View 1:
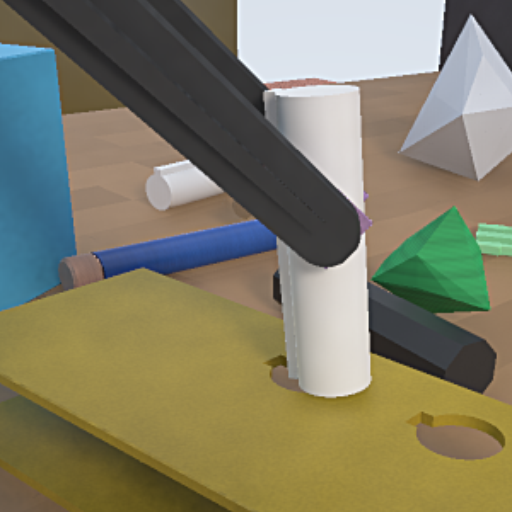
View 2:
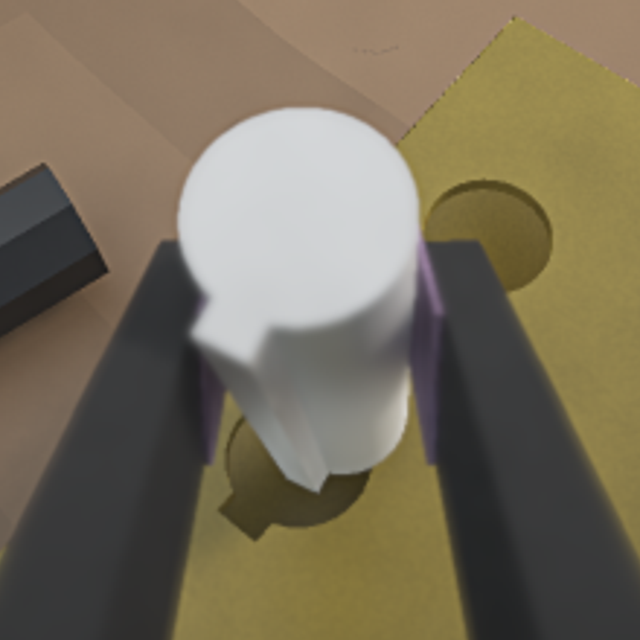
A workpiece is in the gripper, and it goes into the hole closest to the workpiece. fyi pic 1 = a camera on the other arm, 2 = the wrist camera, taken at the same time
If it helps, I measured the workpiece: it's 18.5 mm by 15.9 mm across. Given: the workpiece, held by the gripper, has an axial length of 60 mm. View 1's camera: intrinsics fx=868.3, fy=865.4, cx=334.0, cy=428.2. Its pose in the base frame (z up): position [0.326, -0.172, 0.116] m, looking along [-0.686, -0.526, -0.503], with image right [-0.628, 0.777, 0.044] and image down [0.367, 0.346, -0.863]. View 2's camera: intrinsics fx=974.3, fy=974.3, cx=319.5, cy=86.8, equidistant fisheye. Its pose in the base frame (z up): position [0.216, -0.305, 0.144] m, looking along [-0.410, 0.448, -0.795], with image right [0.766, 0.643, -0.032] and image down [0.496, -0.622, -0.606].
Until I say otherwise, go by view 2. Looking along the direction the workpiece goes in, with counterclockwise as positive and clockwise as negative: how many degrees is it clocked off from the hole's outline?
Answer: 12°
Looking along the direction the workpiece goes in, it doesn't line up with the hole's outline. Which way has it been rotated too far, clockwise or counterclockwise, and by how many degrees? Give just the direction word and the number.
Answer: counterclockwise 12
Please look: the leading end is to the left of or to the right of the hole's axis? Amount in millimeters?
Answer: right, 5.9 mm
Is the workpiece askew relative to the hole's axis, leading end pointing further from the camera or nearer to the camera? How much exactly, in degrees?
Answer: further, 5°
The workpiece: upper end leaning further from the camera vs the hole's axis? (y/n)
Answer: no
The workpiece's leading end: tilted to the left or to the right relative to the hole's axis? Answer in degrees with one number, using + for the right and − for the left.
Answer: 3
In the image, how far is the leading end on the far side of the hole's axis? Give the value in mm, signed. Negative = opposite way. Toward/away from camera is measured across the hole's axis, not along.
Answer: 5.0
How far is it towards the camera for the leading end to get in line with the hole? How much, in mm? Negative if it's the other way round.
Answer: 5.0
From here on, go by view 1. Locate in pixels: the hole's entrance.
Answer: (309, 374)
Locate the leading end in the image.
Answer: (334, 381)
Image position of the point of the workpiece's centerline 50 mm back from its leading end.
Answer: (320, 146)
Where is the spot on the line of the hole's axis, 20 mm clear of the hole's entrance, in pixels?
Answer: (312, 290)
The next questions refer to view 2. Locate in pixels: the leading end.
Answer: (341, 411)
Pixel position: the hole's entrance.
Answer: (298, 457)
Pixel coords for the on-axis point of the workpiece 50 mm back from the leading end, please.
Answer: (309, 267)
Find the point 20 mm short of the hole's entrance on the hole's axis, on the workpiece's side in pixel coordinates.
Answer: (288, 406)
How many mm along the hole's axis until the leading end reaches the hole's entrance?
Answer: 1.2 mm
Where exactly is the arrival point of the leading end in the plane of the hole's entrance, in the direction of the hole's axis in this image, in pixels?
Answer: (342, 414)
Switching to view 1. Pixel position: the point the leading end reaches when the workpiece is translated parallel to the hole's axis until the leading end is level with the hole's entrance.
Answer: (334, 385)
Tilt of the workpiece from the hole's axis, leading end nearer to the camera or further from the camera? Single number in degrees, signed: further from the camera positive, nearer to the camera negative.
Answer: -2
